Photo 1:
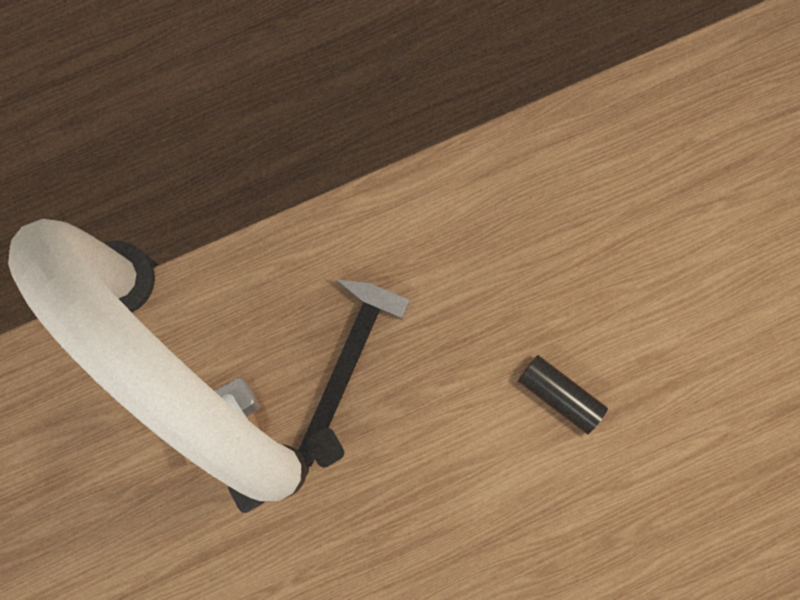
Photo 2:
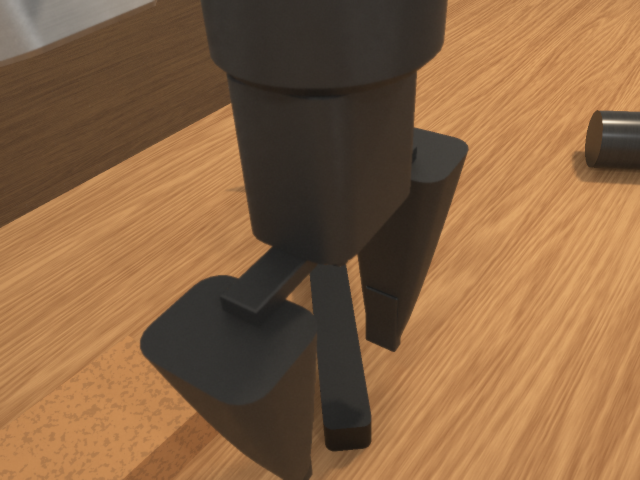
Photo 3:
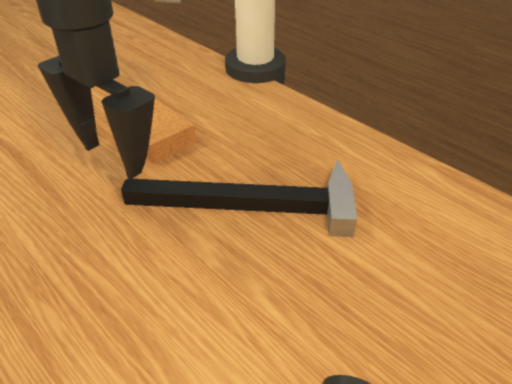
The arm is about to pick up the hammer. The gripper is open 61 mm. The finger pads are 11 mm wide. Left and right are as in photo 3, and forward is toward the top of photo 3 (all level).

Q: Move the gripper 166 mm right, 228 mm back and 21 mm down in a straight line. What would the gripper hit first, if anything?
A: The plastic rod
